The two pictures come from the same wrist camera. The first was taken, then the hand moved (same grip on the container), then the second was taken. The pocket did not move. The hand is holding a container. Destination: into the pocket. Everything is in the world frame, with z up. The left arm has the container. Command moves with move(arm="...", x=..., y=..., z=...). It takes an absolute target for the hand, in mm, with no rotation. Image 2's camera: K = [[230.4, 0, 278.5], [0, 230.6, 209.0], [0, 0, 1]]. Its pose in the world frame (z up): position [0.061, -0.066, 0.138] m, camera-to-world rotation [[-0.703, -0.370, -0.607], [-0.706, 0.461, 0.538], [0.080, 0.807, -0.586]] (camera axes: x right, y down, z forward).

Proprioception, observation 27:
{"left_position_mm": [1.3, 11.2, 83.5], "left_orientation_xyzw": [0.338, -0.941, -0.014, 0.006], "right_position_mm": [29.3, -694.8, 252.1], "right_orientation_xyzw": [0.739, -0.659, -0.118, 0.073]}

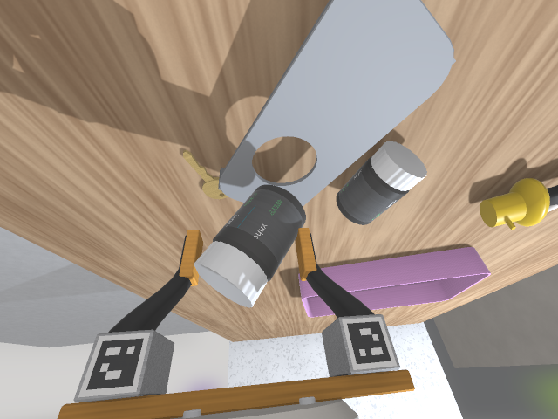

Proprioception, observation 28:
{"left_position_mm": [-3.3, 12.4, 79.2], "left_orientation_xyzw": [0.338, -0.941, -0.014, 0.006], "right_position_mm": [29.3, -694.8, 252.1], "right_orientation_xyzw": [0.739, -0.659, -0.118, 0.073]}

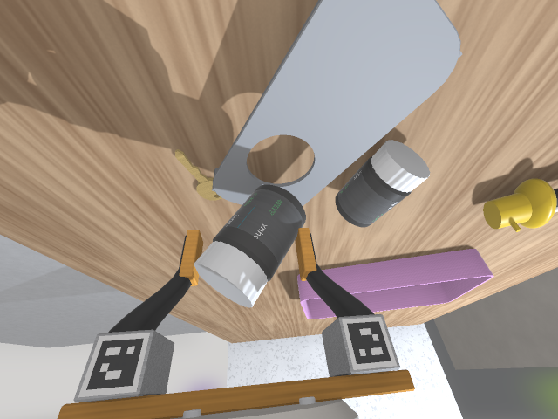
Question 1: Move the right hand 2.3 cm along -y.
move(arm="right", x=29.3, y=-717.8, z=252.1)
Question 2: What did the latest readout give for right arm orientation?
[0.739, -0.659, -0.118, 0.073]
